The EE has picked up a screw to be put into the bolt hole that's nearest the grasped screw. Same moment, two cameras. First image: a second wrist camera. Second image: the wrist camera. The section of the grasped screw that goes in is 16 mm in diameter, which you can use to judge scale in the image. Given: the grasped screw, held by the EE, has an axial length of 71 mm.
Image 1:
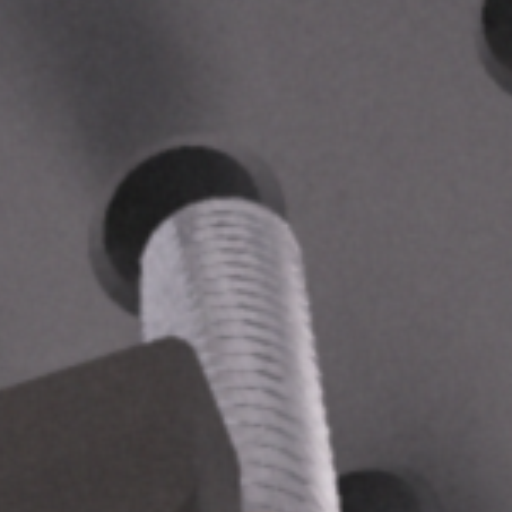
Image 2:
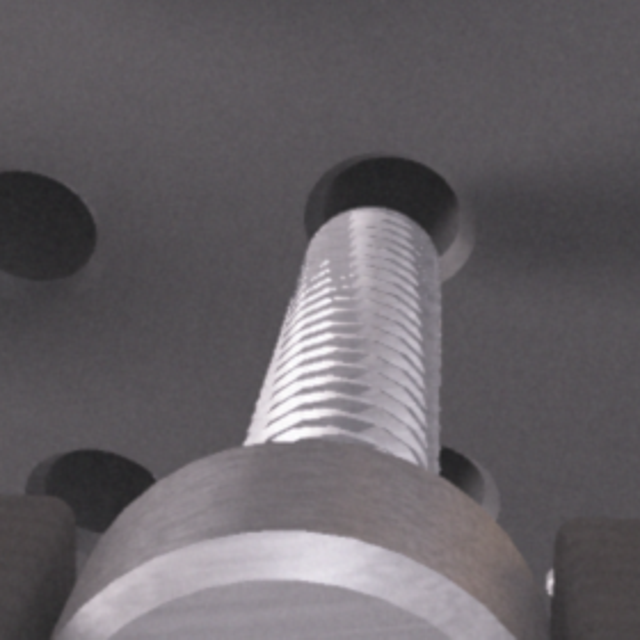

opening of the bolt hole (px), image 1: (189, 230)
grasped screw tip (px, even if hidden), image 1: (222, 267)
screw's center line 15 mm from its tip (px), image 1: (226, 346)
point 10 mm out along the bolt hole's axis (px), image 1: (217, 270)
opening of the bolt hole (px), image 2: (390, 224)
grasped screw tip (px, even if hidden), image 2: (372, 269)
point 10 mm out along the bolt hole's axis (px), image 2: (381, 279)
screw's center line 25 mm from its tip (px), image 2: (354, 378)
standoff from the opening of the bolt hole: 7.4 mm
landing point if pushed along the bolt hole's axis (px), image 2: (379, 230)
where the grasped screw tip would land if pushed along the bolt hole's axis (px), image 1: (201, 237)

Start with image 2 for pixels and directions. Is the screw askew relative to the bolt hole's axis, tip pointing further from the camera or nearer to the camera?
further

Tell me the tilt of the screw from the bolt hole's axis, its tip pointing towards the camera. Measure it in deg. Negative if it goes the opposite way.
-16

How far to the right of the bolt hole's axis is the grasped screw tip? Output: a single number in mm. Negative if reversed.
-1.2

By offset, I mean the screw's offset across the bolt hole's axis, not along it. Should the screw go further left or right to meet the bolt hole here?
right

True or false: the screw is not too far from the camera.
False

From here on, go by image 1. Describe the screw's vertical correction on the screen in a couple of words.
Move it up

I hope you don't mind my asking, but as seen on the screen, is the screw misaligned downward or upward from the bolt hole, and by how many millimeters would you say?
Downward, 1.0 mm
